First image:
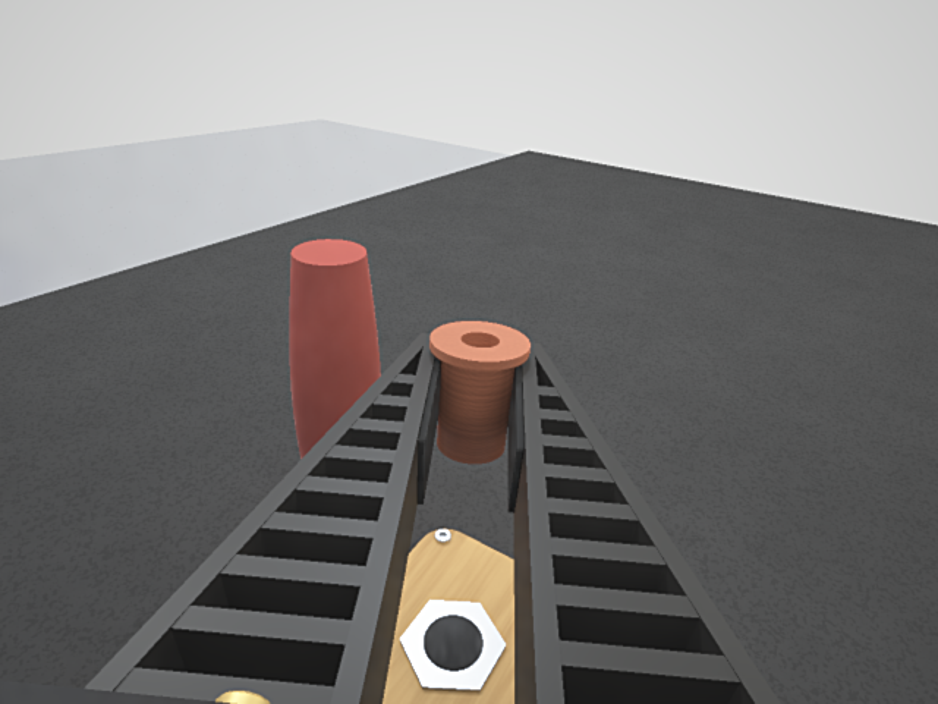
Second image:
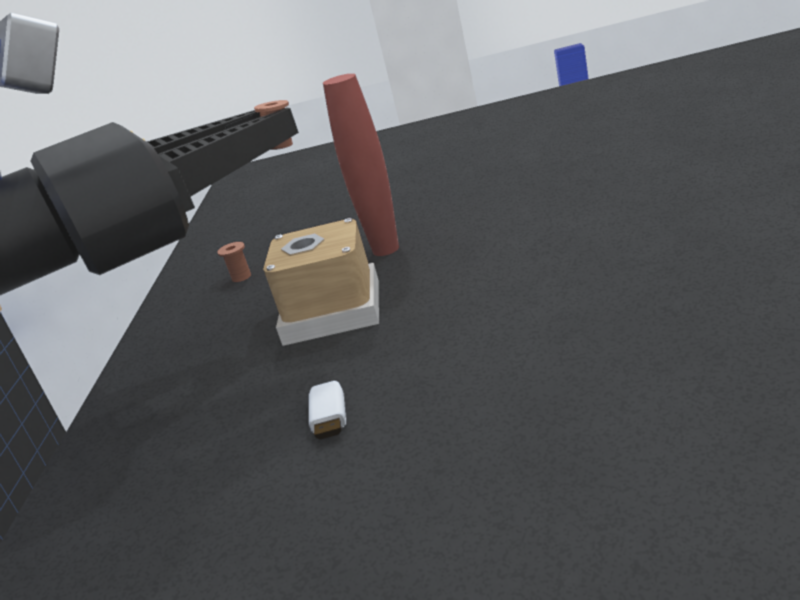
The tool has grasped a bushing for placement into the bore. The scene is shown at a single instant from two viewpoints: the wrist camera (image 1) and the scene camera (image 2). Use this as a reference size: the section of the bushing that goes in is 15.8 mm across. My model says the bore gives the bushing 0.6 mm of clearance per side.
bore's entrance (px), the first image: [453, 641]
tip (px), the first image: [471, 443]
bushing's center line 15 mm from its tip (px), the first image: [476, 386]
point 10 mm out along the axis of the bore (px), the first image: [455, 619]
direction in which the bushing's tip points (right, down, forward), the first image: [-0.07, 0.91, 0.41]
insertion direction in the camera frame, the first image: [-0.07, 0.86, 0.50]
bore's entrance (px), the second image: [302, 243]
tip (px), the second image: [280, 146]
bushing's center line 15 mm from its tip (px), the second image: [275, 122]
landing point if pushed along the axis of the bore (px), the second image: [310, 240]
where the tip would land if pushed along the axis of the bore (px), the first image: [455, 622]
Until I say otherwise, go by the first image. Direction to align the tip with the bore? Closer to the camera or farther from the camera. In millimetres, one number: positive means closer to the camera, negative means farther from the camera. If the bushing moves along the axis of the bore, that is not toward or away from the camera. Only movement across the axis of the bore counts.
6
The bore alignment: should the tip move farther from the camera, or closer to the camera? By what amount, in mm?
6 mm closer
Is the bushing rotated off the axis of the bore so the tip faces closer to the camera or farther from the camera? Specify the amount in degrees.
5.6 deg closer
